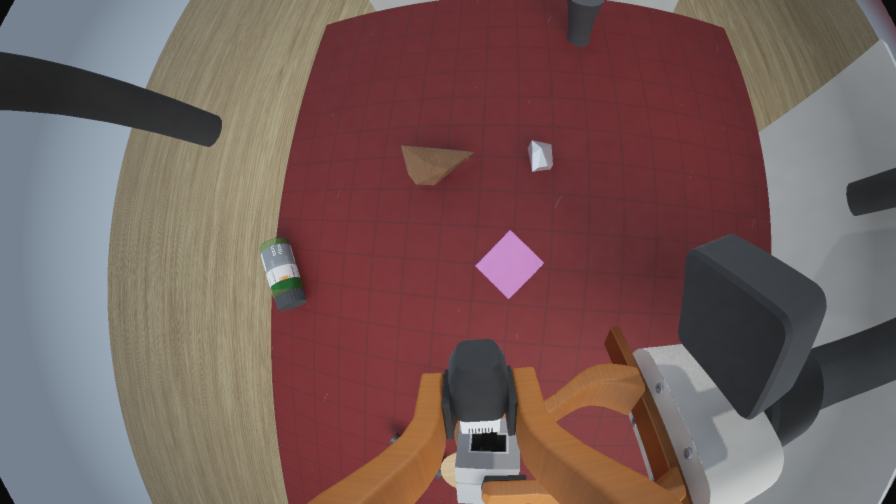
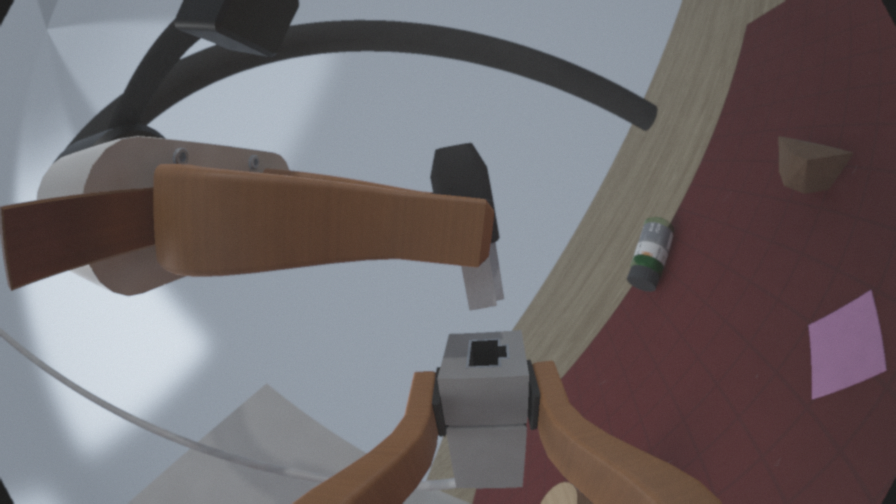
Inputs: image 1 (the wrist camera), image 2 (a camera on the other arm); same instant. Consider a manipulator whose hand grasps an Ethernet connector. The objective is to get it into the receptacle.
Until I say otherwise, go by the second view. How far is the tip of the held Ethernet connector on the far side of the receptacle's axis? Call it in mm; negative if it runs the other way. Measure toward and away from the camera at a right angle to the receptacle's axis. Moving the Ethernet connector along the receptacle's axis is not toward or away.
+3.4
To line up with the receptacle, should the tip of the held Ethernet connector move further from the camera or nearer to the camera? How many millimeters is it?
3.4 mm nearer
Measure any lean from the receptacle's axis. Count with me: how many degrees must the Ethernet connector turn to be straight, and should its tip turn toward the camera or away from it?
3 degrees, away from the camera.
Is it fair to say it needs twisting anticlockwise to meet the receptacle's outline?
No
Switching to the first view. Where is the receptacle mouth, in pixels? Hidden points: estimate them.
[488, 442]
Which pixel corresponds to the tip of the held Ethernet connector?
[480, 424]
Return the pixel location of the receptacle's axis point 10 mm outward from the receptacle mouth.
[490, 429]
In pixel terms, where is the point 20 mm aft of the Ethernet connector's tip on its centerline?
[478, 393]
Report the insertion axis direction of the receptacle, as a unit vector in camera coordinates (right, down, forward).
[0.05, 0.88, 0.48]
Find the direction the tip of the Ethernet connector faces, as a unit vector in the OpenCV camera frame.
[0.10, 0.83, 0.55]
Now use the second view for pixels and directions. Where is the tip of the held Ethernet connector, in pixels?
[481, 300]
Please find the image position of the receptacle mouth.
[484, 352]
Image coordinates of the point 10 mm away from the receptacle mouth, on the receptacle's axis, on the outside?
[481, 318]
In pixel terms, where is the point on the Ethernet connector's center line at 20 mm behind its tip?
[467, 221]
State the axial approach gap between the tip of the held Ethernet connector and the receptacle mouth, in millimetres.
13.5
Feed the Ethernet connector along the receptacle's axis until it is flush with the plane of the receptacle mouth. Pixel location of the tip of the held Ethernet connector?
[484, 345]
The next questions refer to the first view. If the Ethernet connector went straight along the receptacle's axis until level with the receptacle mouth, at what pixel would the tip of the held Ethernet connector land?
[479, 442]
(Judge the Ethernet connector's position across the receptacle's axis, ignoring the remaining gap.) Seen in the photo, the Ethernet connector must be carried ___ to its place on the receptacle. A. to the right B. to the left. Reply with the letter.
A
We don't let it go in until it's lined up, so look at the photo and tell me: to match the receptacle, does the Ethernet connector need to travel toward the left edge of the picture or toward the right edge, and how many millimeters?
Toward the right edge, 3.4 mm
